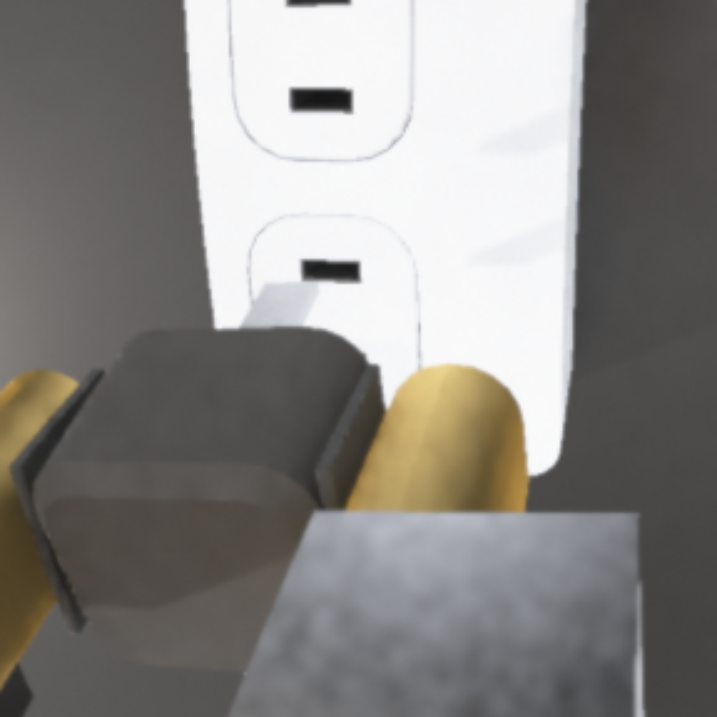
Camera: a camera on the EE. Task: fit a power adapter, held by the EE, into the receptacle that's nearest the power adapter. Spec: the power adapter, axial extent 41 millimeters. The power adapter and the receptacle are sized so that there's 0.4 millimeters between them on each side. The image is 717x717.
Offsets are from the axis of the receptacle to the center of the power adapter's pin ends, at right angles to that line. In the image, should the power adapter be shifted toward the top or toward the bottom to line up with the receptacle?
Toward the bottom
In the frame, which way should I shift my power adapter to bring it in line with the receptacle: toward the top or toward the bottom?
bottom
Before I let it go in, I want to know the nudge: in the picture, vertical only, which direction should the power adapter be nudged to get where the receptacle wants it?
Down
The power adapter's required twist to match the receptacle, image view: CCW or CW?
CW
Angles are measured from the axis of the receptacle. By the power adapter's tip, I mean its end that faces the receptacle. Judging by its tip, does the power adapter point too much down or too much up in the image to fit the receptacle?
up
